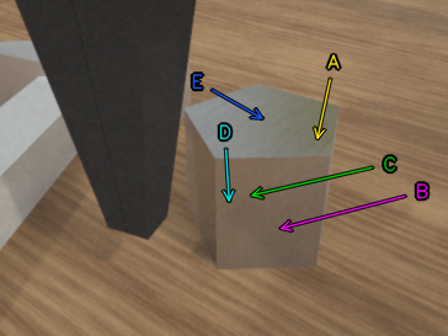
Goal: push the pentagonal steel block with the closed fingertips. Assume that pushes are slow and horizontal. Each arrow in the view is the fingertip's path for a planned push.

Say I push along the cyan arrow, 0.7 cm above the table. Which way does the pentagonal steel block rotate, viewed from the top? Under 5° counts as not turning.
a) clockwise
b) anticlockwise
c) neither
b
